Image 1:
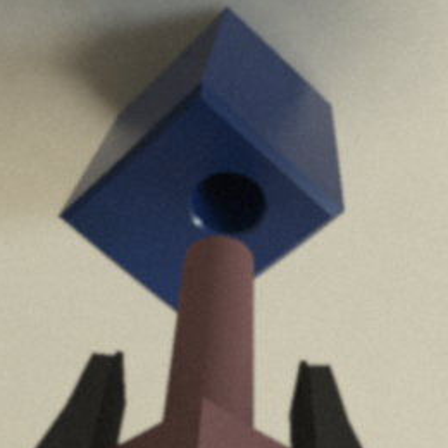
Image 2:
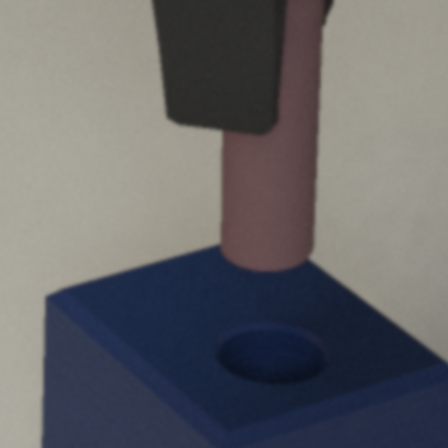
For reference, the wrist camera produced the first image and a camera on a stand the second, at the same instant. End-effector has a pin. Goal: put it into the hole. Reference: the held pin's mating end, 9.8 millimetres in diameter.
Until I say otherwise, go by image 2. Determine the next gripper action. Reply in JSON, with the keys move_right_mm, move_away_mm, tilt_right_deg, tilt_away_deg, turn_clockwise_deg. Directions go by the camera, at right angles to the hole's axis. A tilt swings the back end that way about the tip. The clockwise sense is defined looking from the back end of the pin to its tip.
{"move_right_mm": 1.5, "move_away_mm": -0.2, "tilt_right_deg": 3, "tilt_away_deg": 4, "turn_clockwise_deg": 0}
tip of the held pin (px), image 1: (218, 263)
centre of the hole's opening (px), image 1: (227, 205)
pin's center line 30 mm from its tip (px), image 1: (206, 437)
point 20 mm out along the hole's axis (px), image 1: (212, 285)
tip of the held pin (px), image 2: (267, 244)
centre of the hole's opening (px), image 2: (271, 352)
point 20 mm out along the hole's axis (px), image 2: (286, 188)
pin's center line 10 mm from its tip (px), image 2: (269, 163)
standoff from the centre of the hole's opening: 13.1 mm
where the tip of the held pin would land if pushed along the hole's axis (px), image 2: (258, 350)
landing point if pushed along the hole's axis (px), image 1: (227, 213)

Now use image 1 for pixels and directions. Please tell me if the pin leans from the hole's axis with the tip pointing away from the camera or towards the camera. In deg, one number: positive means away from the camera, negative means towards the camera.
-1

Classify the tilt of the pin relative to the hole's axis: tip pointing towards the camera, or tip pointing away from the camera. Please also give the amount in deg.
towards, 1°

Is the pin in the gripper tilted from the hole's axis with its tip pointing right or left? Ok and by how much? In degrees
left, 5°

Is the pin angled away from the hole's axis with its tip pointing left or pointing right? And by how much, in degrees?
left, 5°
